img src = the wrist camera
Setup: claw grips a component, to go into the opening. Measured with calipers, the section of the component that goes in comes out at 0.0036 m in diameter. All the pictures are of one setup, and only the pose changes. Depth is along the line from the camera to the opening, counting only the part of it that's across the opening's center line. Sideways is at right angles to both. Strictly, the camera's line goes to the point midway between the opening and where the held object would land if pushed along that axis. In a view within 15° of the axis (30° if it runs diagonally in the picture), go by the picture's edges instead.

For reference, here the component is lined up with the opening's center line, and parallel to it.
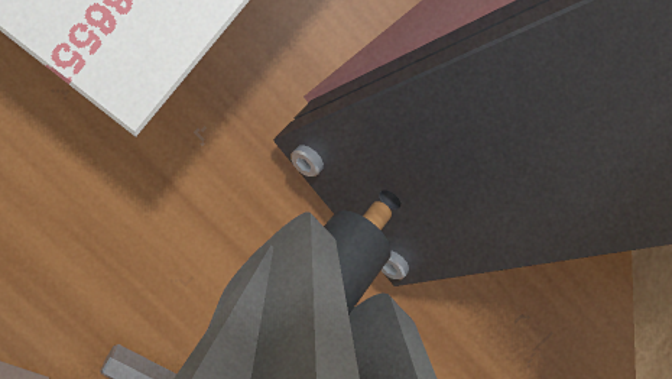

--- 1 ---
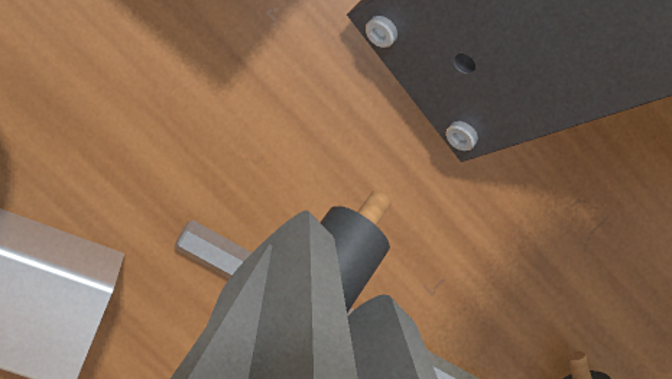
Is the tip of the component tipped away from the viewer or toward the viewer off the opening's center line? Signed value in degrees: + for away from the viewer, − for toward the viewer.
-10
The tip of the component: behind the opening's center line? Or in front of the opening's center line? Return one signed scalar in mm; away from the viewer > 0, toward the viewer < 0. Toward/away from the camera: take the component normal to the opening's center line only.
8
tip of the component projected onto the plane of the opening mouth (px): (457, 101)
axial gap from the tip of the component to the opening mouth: 26 mm

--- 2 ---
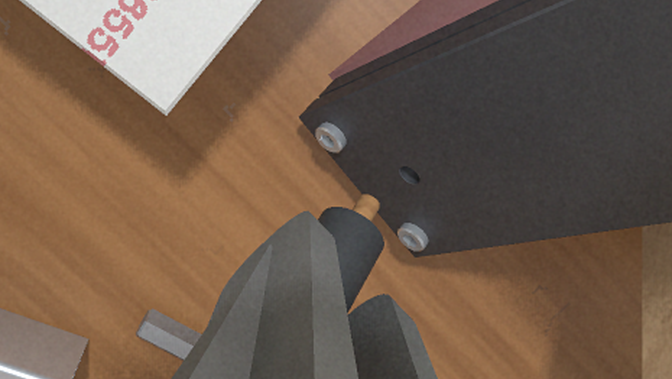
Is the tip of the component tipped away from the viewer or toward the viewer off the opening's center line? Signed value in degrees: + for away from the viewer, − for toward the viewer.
5
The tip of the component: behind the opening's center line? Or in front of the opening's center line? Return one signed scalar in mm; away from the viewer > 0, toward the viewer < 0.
-2
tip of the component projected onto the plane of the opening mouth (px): (403, 161)
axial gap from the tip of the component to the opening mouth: 10 mm

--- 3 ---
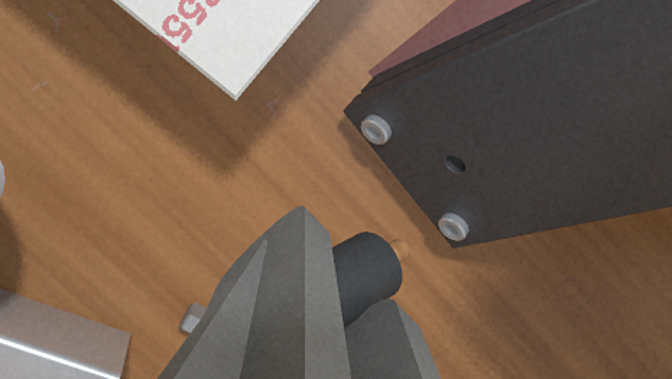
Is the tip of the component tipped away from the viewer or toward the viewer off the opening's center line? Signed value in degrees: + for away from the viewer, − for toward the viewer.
13
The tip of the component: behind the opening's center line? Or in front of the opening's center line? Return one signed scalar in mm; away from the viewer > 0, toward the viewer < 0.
1
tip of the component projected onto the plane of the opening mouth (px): (458, 170)
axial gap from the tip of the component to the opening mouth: 20 mm

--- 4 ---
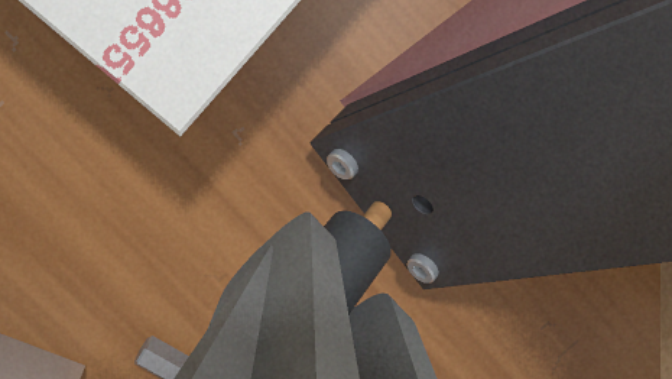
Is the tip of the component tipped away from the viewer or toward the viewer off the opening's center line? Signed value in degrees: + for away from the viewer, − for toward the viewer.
1
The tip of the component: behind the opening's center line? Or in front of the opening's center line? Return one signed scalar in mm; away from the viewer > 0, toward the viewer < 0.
-2
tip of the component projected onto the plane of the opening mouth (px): (405, 183)
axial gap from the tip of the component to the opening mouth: 7 mm

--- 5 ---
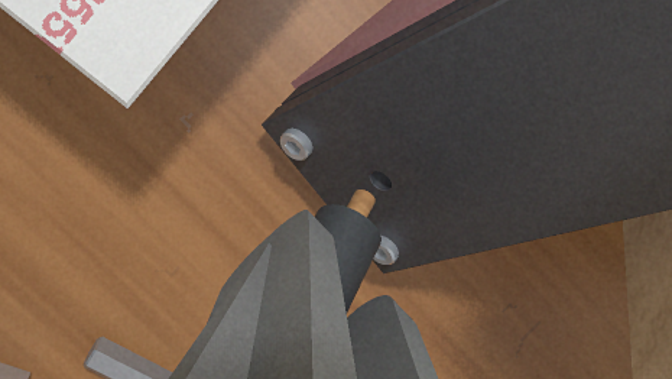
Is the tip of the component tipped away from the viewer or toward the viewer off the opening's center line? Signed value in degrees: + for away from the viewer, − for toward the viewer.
-3
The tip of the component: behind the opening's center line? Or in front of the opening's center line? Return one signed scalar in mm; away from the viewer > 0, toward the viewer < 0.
2
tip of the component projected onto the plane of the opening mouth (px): (374, 184)
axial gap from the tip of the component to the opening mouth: 3 mm

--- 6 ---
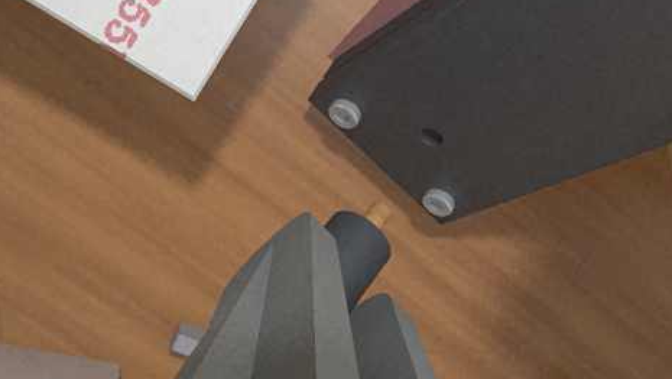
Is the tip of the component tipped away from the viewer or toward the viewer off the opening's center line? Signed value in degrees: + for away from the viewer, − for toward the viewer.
0
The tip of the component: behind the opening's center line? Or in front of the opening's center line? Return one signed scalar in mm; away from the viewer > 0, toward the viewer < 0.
3
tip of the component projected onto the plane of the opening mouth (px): (418, 142)
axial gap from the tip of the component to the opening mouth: 15 mm

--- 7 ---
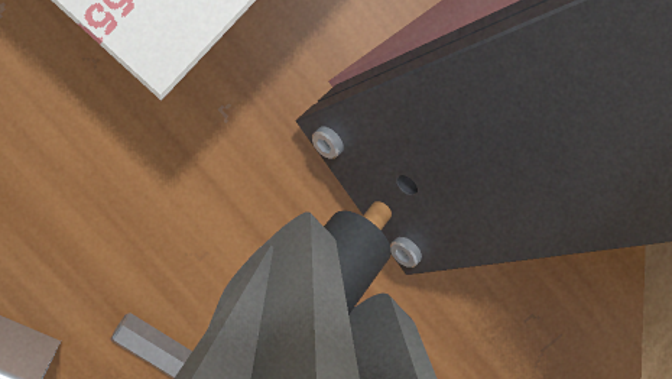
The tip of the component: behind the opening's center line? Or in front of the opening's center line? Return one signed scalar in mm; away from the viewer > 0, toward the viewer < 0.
1
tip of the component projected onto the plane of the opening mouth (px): (403, 187)
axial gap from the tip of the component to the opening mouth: 6 mm
